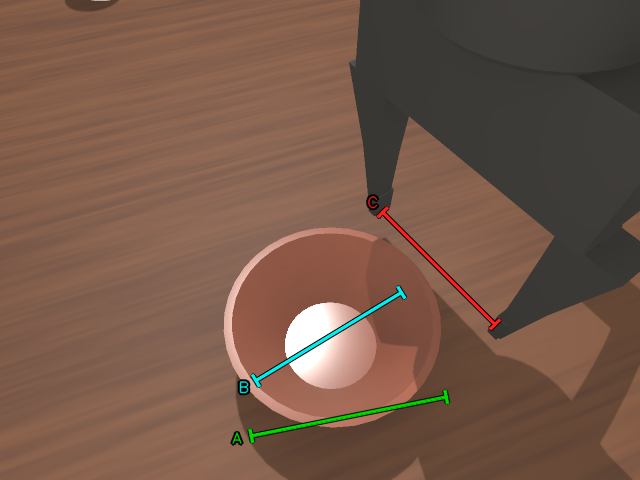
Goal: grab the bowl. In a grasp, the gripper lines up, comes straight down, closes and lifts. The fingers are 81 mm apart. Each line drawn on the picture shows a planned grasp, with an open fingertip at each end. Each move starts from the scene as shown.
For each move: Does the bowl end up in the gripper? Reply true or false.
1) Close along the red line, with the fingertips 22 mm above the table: false
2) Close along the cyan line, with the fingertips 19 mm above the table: false
